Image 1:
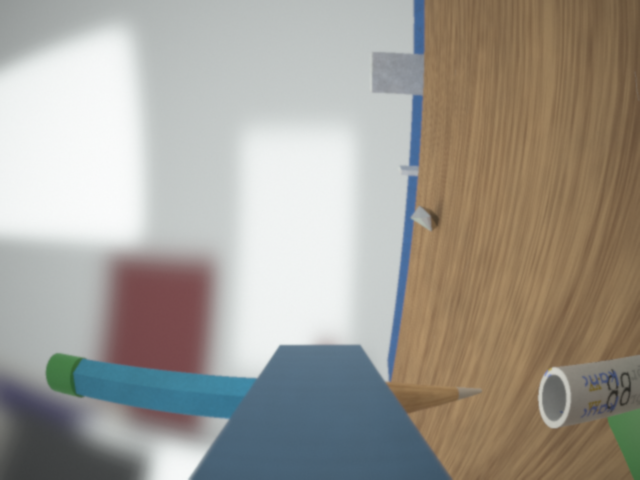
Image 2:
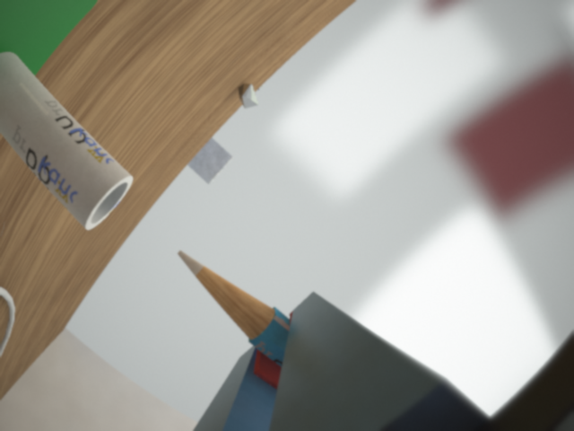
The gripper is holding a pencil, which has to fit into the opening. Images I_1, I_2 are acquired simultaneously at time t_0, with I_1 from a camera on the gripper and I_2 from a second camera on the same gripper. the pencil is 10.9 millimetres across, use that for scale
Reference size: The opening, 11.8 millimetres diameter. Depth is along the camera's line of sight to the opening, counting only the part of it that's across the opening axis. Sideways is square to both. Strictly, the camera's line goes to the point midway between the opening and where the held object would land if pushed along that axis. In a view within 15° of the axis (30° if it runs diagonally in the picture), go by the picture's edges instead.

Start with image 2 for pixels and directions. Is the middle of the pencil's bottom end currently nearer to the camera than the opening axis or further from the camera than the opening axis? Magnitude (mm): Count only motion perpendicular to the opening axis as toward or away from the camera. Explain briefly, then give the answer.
Image 2: leading end at (178, 251), opening at (109, 203)
Image 1: leading end at (480, 390), opening at (553, 397)
Let g be the gap along the axis, d the offset away from image 2's camera, and s the offset downward in image 2
s ≈ -2.4 mm
In image 2 it looks 19.0 mm out along the axis: 0.97 g + 0.22 d = 19.0
In image 1 it looks -3.7 mm across the axis (down is positive): -0.96 d - 0.29 s = -3.7
Solving: g = 18.5 mm, d = 4.6 mm
Answer: Further, 4.6 mm
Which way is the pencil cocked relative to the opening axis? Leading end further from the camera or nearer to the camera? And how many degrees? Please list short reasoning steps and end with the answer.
Leading end at (178, 251)
30 mm back along its center line: (274, 334)
If it were straight, that would be at (274, 328)
The difference has a component of 4.1 px nearer to the camera
At about 1.65 px/mm, that's 4.1 / 1.65 = 2.5 mm
Its rear end leans asin(2.5 / 30) = 5° that way, so its leading end points further from the camera
Answer: Further, 5°
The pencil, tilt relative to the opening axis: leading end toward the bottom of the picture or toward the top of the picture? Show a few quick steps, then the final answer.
Leading end at (178, 251)
30 mm back along its center line: (274, 334)
If it were straight, that would be at (274, 328)
The difference has a component of 4.9 px toward the bottom of the picture
At about 4.02 px/mm, that's 4.9 / 4.02 = 1.2 mm
Its rear end leans asin(1.2 / 30) = 2° that way, so its leading end points toward the top of the picture
Answer: Up
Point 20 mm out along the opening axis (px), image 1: (480, 405)
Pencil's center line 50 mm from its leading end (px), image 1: (266, 400)
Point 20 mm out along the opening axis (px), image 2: (177, 265)
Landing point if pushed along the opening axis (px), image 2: (119, 198)
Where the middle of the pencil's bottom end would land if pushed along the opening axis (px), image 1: (545, 384)
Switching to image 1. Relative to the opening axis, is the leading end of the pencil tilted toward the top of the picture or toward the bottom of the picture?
Up
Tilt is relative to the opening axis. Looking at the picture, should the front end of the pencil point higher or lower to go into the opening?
lower
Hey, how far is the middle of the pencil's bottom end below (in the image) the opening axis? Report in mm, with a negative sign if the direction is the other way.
-3.6
